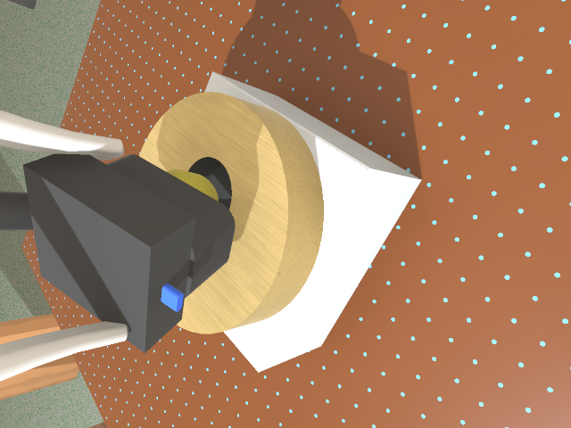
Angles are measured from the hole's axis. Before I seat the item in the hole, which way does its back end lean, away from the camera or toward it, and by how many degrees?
Toward the camera, by 7.7 degrees.
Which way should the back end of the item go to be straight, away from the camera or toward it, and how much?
Away from the camera, 7.7 degrees.
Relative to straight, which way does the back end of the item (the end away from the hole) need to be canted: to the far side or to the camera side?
Far side
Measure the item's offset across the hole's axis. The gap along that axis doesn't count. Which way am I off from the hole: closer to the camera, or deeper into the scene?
Closer to the camera.
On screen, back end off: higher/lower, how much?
Lower, 25.8°
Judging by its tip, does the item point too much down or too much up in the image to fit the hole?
up
